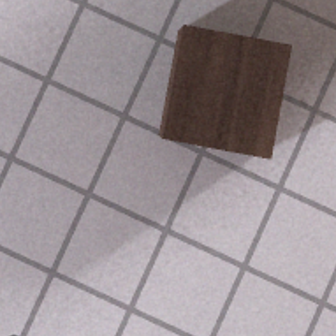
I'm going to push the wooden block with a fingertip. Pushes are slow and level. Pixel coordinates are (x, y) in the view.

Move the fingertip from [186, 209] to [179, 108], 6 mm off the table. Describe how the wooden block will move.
It slides, and turns clockwise by about 35° (seen from above).
